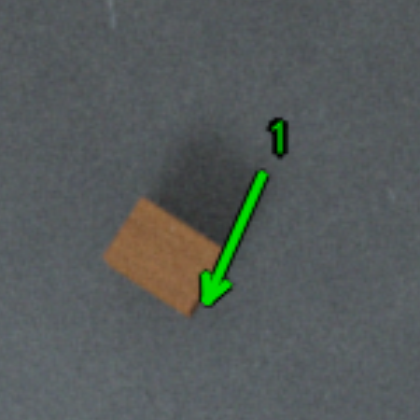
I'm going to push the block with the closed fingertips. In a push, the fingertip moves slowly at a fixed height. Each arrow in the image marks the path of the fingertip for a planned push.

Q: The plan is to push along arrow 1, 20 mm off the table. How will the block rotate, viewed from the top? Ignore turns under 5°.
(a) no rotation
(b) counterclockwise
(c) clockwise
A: c
